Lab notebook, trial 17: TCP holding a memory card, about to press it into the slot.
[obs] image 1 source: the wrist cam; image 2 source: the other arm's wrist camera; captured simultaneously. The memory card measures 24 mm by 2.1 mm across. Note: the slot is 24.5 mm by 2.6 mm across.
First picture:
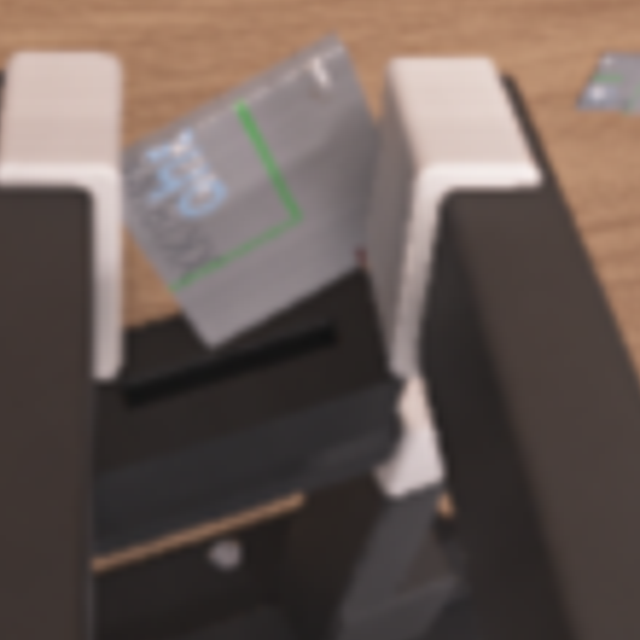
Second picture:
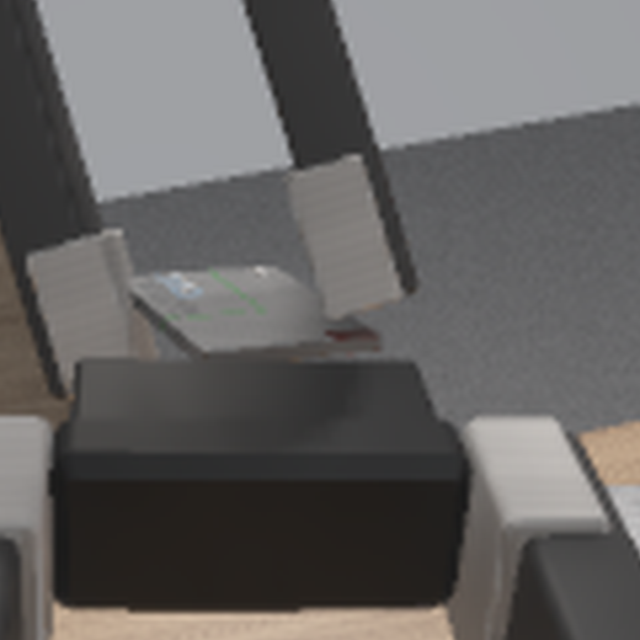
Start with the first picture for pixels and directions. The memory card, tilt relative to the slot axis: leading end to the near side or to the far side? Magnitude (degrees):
5° to the far side
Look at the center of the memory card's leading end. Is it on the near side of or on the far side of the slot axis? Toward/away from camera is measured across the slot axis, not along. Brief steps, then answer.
The first picture: leading end at (311, 283), slot at (231, 363)
The second picture: leading end at (295, 351), slot at (245, 423)
Let g be the gap along the axis, d the offset away from the first picture's camera, and s the offset to the right in the first picture
s ≈ 6.6 mm
In the first picture it looks 9.2 mm out along the axis: 0.46 g + 0.89 d - 0.04 s = 9.2
In the second picture it looks 7.7 mm out along the axis: 0.5 g - 0.8 d + 0.32 s = 7.7
Solving: g = 15.4 mm, d = 2.7 mm
=> far side
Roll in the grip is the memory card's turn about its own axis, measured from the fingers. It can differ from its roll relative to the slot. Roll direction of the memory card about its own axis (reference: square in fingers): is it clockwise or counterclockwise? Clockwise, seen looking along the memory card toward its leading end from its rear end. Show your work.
Across its leading end, its midline runs from (206, 340) to (414, 224)
Square in the fingers, that would run from (197, 303) to (427, 260)
So it's rolled about 22° counterclockwise
=> counterclockwise
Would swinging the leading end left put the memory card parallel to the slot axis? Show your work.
Leading end at (311, 283)
30 mm back along its center line: (223, 119)
If it were straight, that would be at (349, 106)
The difference has a component of 122.2 px left
At about 11.73 px/mm, that's 122.2 / 11.73 = 10.4 mm
Its rear end leans asin(10.4 / 30) = 20° that way, so its leading end points right
=> yes
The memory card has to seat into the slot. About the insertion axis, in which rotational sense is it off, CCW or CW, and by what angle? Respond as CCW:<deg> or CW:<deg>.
CCW:3
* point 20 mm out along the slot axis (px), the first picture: (245, 270)
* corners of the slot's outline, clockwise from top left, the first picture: (120, 385), (330, 321), (339, 340), (128, 406)
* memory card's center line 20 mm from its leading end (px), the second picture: (229, 303)
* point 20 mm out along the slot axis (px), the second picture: (234, 343)
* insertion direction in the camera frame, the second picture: [0.01, 0.40, -0.92]
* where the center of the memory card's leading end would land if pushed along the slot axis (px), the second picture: (309, 414)
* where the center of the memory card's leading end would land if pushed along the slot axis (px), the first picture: (295, 353)
